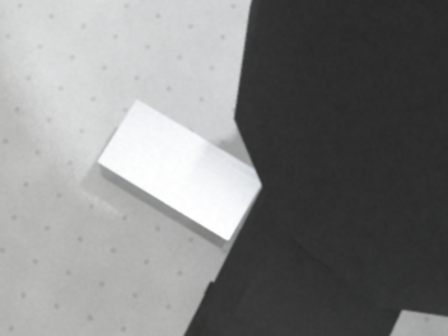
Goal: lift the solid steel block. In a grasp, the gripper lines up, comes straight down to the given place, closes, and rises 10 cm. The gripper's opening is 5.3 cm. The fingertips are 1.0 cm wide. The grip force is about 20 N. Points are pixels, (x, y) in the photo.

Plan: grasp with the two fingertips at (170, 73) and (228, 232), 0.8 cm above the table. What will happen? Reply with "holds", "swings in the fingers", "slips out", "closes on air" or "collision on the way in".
collision on the way in
